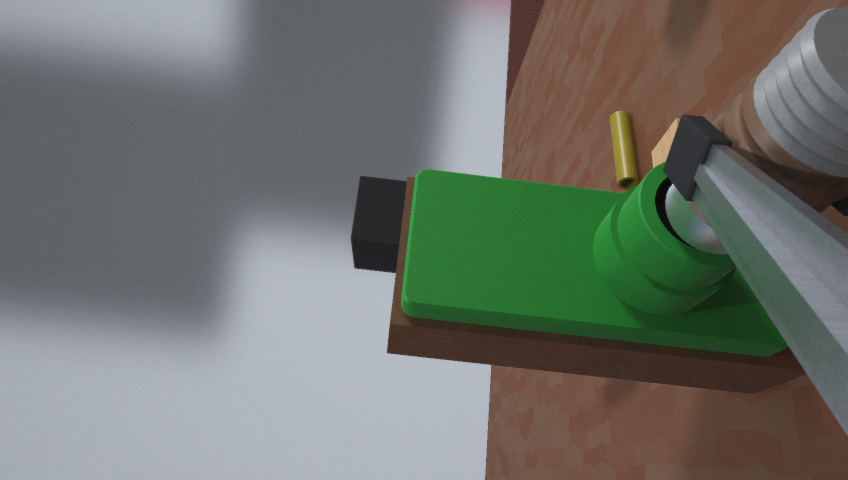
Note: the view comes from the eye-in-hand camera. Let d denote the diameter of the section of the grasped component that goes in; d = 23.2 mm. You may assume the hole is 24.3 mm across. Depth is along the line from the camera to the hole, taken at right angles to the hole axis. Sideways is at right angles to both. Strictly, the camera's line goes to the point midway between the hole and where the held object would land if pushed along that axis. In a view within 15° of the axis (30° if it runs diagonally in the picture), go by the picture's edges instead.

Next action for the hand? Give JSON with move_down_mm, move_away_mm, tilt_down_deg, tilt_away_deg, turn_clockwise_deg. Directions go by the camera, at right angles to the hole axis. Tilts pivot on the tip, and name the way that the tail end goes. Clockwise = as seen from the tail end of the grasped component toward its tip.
{"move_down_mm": -2.0, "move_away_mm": 1.8, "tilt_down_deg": -2, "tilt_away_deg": -1, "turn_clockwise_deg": 0}
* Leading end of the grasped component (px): (706, 215)
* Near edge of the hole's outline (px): (673, 236)
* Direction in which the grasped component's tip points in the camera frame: [-0.12, 0.44, 0.89]
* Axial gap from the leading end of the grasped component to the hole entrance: 2 mm
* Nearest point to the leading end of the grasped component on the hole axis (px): (704, 206)
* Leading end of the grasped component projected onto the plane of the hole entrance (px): (702, 218)
